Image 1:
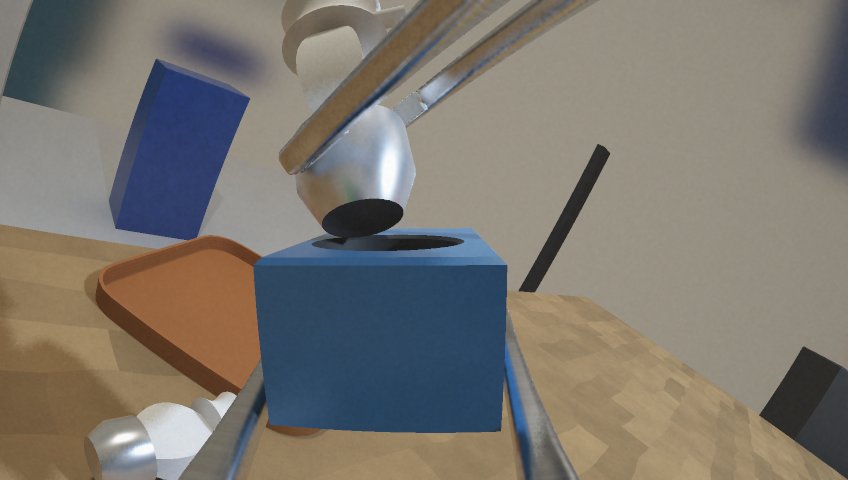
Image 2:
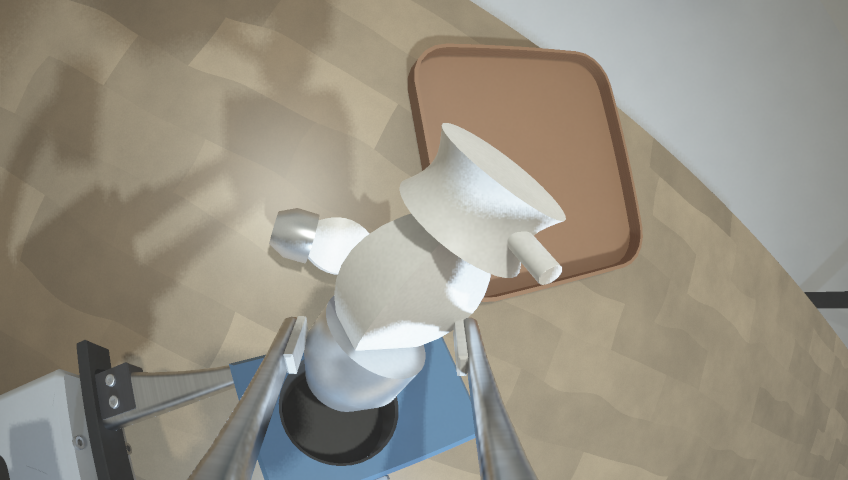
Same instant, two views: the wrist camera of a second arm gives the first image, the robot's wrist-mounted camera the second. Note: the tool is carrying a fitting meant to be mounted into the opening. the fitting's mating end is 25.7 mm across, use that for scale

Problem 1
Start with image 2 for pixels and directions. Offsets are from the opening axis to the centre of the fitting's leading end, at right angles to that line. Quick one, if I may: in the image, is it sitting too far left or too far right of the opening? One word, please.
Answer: left

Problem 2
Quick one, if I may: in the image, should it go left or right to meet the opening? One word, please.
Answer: right

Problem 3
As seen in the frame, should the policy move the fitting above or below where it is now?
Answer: Below

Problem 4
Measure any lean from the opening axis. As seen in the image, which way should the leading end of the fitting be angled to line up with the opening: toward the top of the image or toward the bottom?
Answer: top

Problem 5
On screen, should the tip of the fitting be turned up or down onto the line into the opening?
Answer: up

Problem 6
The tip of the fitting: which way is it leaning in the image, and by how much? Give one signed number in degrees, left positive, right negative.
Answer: 19°

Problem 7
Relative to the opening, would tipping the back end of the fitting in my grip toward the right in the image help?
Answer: No
